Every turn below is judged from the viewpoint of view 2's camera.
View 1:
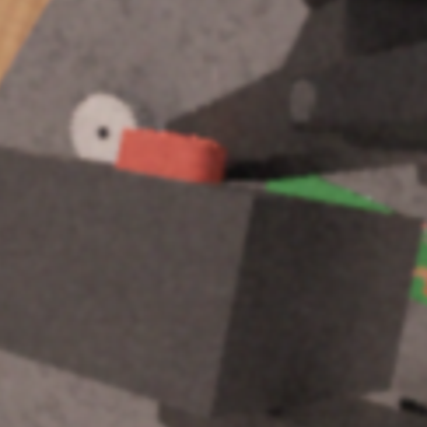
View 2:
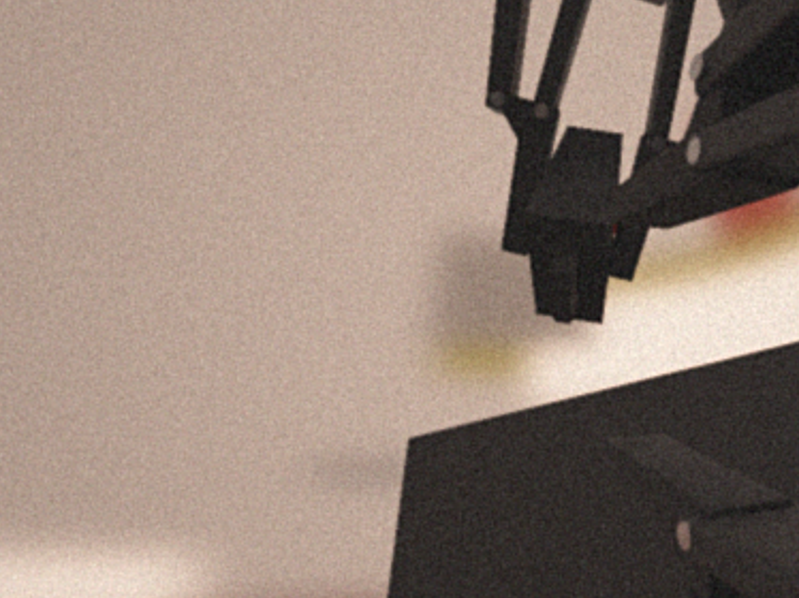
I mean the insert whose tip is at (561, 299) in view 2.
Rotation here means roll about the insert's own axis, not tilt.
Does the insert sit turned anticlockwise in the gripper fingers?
Yes
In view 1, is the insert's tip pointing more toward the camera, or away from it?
Away
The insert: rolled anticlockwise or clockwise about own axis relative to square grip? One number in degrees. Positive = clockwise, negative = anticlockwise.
-10
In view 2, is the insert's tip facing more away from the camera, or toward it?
Toward
